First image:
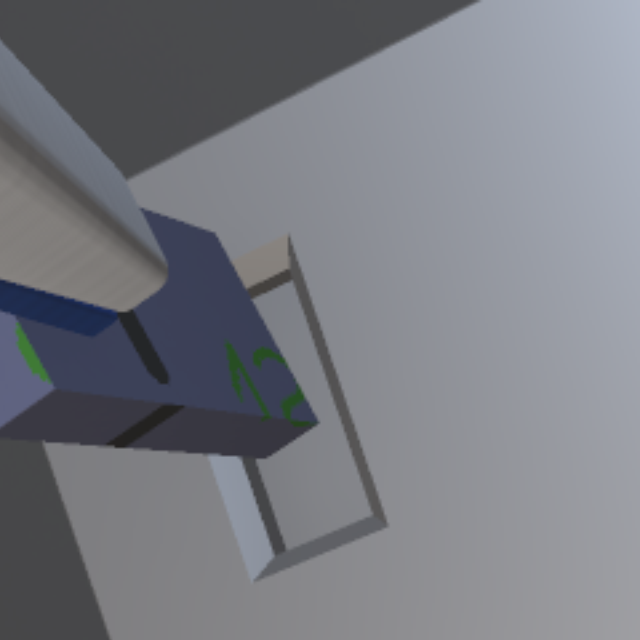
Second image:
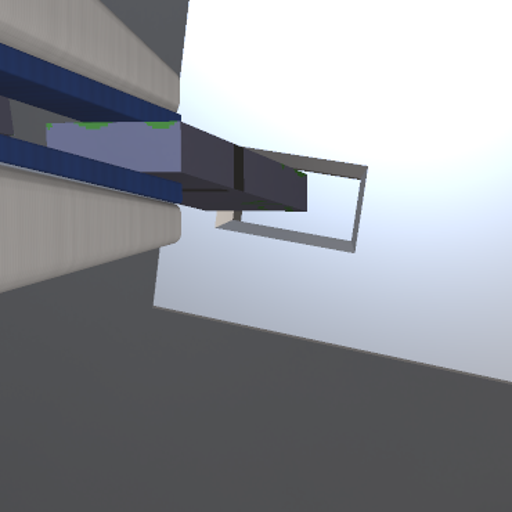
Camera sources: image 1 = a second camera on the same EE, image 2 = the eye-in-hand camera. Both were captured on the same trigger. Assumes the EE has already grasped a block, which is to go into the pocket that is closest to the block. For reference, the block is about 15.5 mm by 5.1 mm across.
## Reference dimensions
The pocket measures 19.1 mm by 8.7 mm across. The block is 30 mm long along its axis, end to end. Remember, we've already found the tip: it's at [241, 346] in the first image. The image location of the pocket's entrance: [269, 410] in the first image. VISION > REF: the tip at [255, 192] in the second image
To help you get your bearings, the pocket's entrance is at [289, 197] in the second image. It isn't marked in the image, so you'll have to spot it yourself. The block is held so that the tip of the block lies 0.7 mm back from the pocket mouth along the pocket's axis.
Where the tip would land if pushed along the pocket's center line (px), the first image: [246, 348]
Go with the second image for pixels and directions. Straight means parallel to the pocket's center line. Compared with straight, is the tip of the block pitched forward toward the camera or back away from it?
The tip is pitched back away from the camera.
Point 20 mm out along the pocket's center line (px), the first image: [93, 364]
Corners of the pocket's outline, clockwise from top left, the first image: [179, 310], [277, 263], [362, 513], [262, 554]
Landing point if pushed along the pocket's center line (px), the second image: [258, 193]
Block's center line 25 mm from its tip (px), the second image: [143, 157]
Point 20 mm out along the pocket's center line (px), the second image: [199, 170]
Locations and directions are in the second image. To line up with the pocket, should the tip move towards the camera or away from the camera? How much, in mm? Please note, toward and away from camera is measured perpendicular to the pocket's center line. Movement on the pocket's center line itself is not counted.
Towards, 5 mm
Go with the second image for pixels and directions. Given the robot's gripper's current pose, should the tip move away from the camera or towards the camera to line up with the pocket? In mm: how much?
Towards, 5 mm
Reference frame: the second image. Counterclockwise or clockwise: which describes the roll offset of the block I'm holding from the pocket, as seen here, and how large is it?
Counterclockwise, 9°.
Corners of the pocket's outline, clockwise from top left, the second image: [233, 157], [355, 176], [346, 239], [225, 218]
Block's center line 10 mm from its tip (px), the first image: [162, 330]
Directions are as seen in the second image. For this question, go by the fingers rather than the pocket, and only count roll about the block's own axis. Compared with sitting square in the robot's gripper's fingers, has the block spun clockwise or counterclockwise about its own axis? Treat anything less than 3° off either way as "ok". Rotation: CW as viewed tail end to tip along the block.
ok
